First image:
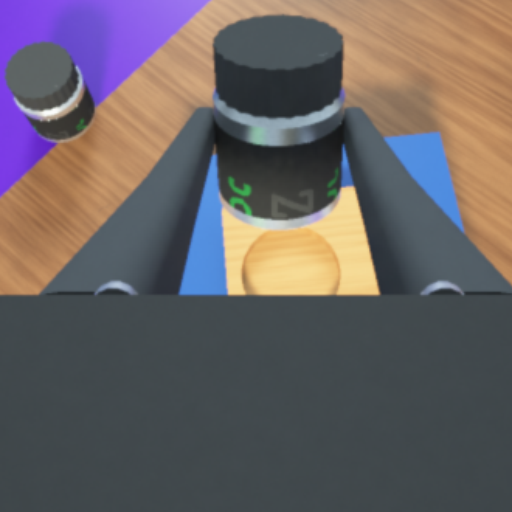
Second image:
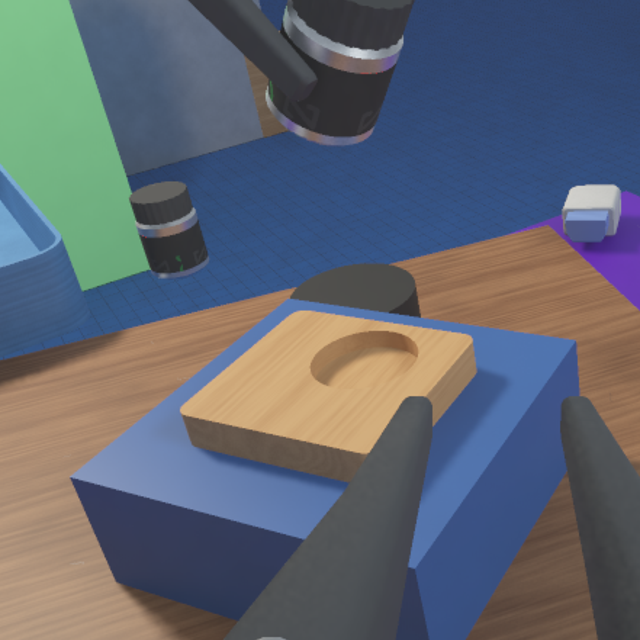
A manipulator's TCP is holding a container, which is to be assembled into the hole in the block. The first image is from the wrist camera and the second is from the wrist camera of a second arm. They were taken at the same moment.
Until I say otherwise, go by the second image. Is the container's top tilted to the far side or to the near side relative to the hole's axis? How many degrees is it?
near side, 22°

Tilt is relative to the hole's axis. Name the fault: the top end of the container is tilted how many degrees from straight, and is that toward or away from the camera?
22 degrees toward the camera

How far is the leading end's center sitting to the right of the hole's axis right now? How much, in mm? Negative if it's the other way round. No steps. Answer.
+1.8

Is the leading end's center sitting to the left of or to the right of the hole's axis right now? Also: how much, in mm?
right, 1.8 mm

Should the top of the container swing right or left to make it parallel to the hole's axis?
left

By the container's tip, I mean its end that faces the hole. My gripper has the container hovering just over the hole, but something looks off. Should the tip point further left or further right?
Further right.

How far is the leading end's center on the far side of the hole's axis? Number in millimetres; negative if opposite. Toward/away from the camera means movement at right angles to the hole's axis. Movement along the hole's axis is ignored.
+3.9

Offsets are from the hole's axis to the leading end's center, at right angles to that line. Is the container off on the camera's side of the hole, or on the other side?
the other side
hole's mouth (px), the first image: x=290, y=272
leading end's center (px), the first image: x=279, y=195
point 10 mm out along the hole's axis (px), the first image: x=291, y=265
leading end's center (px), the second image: x=319, y=113
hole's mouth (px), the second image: x=364, y=358
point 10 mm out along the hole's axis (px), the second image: x=358, y=332
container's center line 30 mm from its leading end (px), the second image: x=346, y=22
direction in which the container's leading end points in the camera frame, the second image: [-0.36, 0.61, 0.71]
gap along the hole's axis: 80.1 mm
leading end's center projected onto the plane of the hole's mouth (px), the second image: x=368, y=351
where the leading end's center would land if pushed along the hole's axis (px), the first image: x=279, y=276

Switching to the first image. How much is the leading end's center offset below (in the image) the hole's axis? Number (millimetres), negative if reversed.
+1.4

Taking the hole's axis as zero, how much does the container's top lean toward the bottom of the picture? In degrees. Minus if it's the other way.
-31

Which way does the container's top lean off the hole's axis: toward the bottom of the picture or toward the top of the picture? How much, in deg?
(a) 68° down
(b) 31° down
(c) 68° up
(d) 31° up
d
